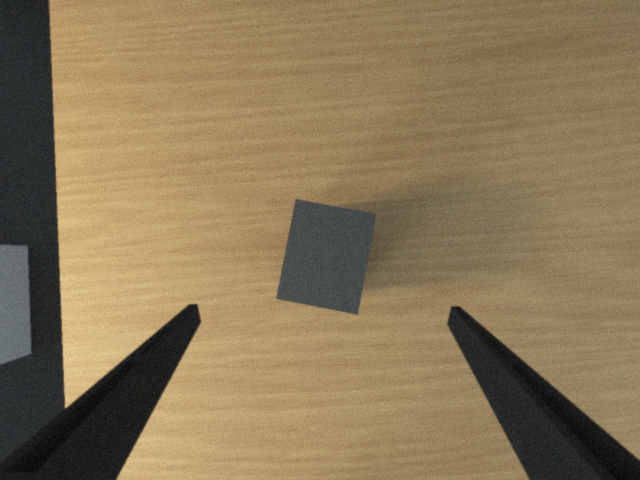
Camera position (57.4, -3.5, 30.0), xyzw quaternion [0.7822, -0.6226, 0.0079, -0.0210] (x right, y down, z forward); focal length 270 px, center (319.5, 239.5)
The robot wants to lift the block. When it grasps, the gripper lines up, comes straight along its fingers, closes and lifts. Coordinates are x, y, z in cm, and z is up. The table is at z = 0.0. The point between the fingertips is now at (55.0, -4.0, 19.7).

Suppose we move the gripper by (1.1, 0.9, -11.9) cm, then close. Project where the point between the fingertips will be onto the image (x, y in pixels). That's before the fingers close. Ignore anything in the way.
(315, 265)

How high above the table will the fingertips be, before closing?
7.8 cm

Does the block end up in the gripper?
Yes.
